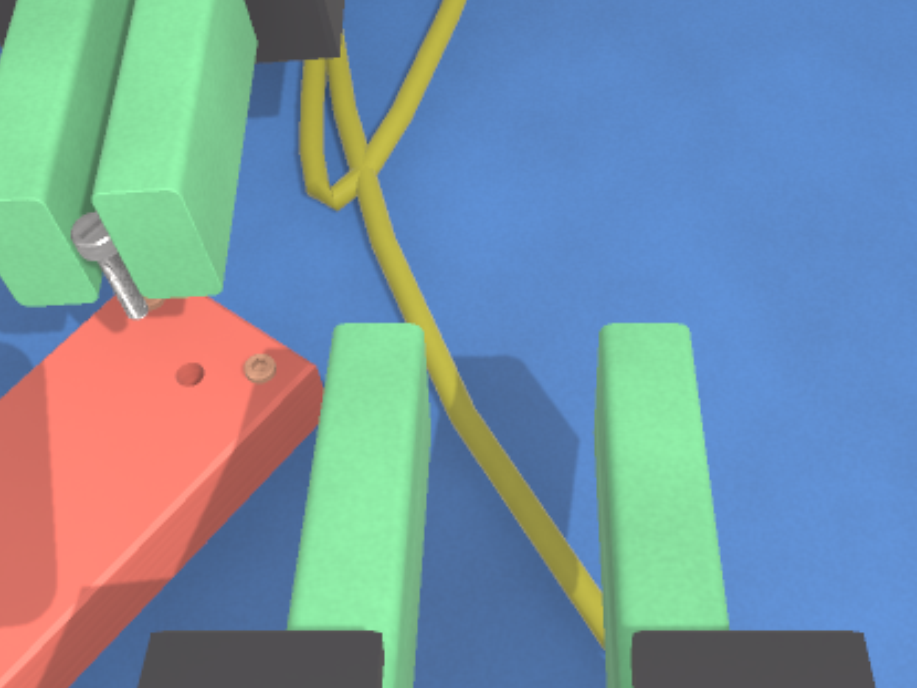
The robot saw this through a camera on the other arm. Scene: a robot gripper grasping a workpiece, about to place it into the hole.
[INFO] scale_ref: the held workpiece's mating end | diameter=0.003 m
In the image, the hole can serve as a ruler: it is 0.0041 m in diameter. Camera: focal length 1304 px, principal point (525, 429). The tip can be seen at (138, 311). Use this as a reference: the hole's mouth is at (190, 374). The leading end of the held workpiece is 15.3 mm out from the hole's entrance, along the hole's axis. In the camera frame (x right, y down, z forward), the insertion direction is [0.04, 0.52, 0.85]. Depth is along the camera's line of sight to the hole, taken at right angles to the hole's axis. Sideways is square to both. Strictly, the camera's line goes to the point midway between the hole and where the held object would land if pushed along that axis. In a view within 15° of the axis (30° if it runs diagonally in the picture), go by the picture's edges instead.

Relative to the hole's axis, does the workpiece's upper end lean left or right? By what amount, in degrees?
2° left

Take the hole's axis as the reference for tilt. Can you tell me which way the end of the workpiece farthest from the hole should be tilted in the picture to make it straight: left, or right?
Right

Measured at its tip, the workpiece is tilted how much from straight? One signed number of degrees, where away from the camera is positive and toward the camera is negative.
-2°

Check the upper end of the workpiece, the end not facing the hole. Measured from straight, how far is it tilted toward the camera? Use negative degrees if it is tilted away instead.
-2°

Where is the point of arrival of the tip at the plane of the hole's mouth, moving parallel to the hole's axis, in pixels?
(169, 376)

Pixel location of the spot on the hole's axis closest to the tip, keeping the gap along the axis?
(160, 309)

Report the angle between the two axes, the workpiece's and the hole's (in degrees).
3
